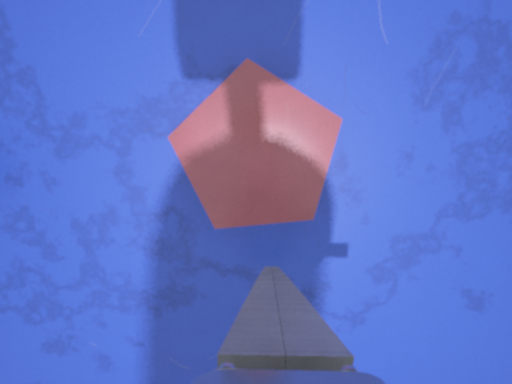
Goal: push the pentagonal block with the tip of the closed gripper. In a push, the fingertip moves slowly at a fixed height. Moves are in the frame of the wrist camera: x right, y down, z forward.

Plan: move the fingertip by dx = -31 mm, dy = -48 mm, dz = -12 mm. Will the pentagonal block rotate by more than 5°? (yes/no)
yes
